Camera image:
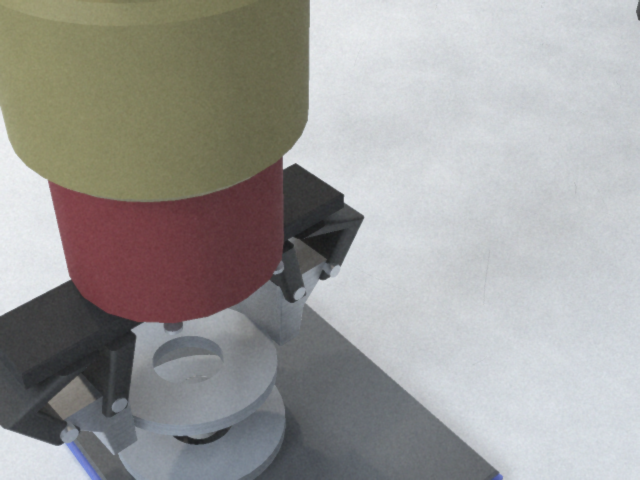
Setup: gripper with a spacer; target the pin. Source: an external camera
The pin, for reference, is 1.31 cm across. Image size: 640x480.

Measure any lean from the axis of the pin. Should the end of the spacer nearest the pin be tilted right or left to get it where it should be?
right
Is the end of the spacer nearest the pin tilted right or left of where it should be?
left
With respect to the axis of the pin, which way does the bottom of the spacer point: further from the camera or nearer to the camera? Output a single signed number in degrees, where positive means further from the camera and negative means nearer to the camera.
-4
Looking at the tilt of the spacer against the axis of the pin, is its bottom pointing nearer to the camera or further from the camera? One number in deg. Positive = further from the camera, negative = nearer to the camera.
-4
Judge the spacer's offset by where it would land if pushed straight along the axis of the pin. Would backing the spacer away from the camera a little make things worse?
Yes
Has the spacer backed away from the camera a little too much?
Yes
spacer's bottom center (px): (189, 370)
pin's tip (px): (197, 386)
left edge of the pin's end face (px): (182, 388)
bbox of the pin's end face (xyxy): [182, 376, 211, 397]
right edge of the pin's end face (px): (211, 385)
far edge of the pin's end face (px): (196, 376)
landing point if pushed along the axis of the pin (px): (189, 378)
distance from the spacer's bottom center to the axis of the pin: 4 mm
